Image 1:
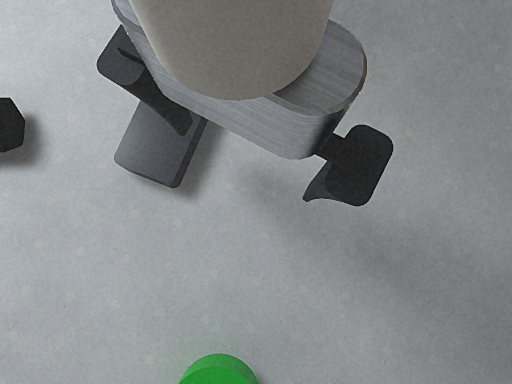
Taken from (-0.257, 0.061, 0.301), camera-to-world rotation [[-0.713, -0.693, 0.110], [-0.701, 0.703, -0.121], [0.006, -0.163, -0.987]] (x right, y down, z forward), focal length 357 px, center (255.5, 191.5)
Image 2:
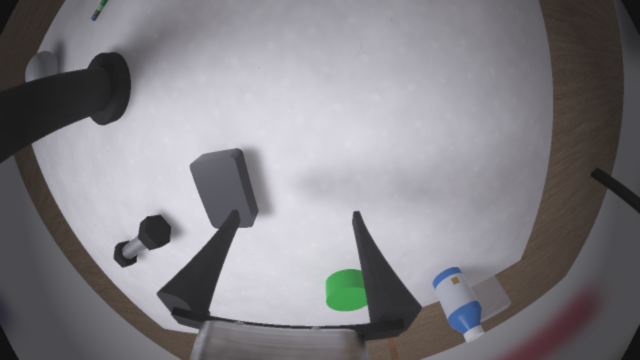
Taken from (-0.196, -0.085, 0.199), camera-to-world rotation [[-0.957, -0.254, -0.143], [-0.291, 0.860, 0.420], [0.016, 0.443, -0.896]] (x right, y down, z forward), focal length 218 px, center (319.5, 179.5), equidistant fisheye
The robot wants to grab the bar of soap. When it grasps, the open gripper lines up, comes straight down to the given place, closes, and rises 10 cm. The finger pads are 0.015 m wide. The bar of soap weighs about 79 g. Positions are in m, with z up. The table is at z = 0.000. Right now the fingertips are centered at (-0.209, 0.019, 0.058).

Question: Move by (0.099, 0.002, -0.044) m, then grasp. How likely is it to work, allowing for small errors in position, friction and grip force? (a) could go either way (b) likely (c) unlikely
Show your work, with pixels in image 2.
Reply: Open fingertips: (169, 167) and (246, 166)
Their height above the table: 0.014 m
Way in: clear.
The fingers overlap it by 0.010 m from their tips.
Width at the pads: 0.054 m
Once gripped, the pads press on it about 15° from head-on.
Weight: about 79 g
Center of mass: (225, 190), 0.028 m horizontally from the middle of where it's gripped
The pads can hold that.
Answer: b

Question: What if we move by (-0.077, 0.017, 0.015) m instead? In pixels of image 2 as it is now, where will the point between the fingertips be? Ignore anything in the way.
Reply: (376, 261)
